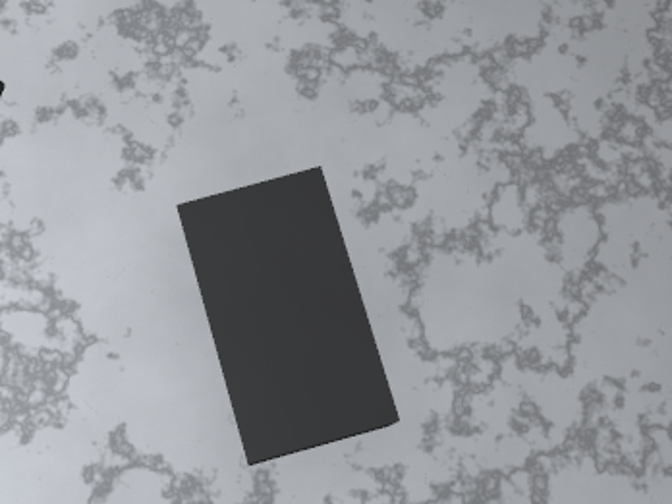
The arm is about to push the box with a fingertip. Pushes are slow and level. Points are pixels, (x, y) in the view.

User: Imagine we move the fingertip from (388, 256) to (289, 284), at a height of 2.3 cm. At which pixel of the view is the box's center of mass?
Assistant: (284, 317)

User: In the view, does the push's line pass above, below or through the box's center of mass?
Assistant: Above it

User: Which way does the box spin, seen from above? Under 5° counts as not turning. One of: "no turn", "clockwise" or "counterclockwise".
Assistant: counterclockwise
